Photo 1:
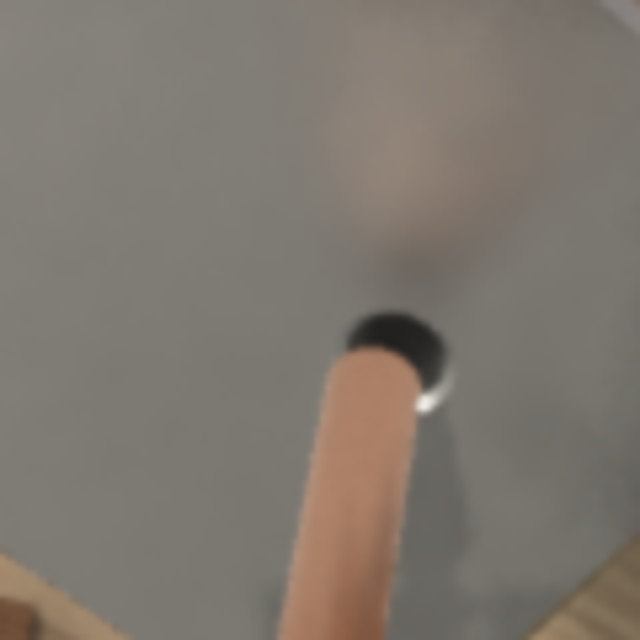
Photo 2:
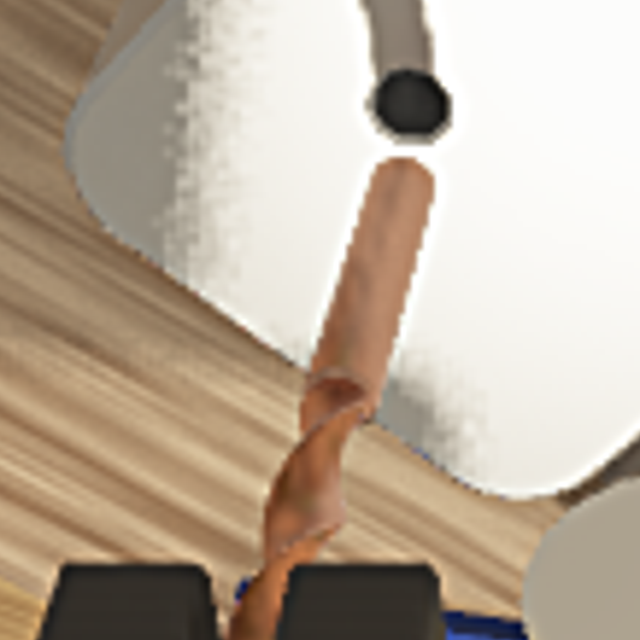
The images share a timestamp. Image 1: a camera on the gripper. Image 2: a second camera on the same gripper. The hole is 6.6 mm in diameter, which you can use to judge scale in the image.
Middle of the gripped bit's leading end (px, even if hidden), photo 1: [375, 383]
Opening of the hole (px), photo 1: [395, 362]
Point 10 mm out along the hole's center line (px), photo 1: [375, 448]
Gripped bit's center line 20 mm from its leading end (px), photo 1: [343, 569]
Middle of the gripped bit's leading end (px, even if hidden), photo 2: [404, 181]
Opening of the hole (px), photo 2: [410, 108]
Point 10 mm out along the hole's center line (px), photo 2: [397, 165]
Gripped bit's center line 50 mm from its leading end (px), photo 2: [296, 544]
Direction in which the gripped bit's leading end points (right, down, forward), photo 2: [0.03, -0.61, 0.79]
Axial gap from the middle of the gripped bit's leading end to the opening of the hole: 7.4 mm
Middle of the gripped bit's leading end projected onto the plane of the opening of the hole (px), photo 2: [413, 139]
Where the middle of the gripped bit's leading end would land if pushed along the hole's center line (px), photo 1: [389, 321]
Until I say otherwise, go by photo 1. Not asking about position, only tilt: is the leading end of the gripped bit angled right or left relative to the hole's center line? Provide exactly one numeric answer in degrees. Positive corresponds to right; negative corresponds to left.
-2
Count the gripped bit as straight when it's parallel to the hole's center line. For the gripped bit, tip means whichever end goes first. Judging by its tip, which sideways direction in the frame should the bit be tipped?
Right
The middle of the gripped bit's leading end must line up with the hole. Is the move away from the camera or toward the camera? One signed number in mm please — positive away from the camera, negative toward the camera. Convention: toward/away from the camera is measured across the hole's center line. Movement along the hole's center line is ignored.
2.9
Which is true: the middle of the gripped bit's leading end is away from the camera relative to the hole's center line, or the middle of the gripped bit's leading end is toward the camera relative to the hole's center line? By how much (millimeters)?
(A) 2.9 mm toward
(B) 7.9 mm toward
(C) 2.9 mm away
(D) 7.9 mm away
A
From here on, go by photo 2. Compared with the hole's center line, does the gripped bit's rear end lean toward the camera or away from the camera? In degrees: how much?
Away, 1°
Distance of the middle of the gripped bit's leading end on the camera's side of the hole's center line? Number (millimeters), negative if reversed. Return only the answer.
-2.9
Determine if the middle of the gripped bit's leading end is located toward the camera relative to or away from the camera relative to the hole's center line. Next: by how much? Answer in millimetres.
Away, 2.9 mm
